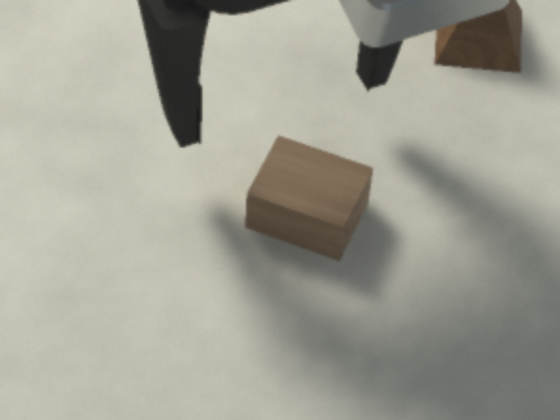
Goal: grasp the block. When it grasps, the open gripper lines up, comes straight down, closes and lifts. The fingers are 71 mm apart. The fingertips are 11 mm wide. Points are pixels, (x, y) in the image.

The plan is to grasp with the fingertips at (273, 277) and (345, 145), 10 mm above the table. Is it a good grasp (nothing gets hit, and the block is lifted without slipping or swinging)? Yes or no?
Yes
